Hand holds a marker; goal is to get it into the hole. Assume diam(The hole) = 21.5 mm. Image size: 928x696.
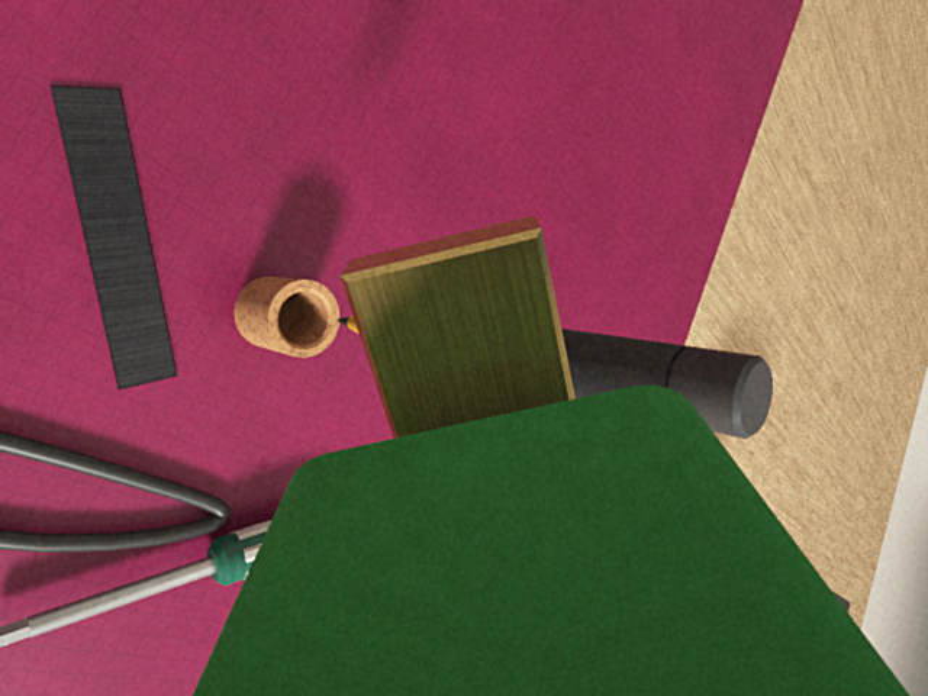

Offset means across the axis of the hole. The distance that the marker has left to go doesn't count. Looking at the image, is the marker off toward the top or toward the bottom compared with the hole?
It's off toward the top of the image.
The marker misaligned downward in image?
No
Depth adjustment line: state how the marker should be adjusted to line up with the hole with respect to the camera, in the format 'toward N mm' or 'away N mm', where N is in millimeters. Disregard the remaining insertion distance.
away 1 mm
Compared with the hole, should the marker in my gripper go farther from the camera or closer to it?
It should go farther from the camera.
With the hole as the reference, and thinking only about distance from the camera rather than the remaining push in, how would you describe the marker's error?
Closer to the camera than the target
